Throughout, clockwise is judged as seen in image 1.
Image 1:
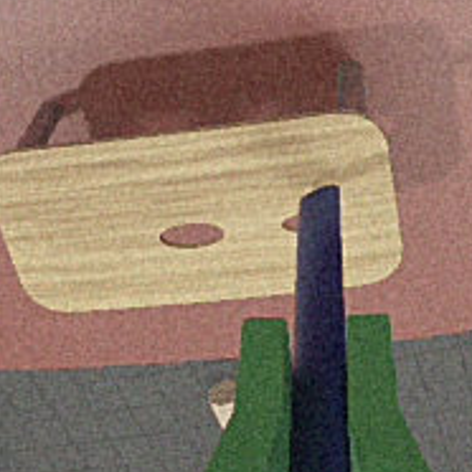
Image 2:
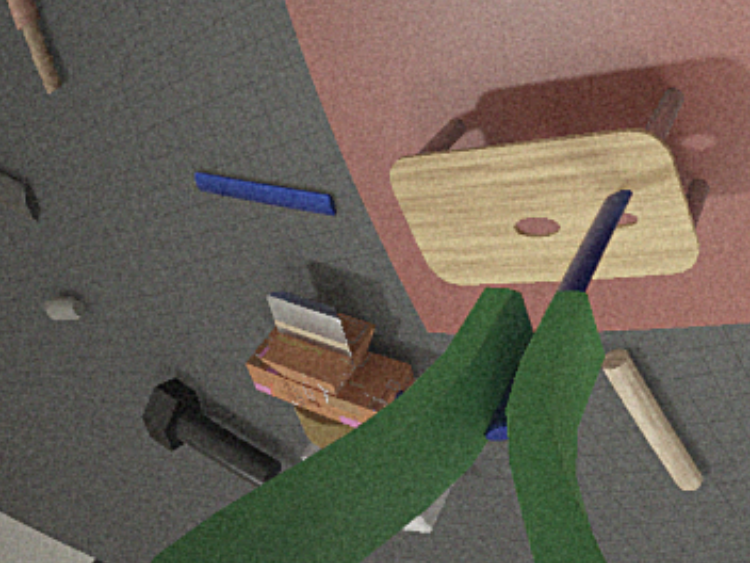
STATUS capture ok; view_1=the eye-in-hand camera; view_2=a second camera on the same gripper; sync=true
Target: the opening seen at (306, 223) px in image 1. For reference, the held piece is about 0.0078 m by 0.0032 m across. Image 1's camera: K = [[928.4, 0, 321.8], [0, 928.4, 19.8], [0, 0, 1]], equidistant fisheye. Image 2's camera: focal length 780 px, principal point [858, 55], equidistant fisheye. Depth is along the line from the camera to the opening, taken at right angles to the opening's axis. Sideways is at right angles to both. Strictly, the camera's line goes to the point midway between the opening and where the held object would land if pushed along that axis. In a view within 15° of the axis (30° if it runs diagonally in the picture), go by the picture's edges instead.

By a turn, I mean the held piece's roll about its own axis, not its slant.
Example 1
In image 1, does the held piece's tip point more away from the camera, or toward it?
Away

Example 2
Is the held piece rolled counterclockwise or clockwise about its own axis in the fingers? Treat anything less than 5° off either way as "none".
Counterclockwise
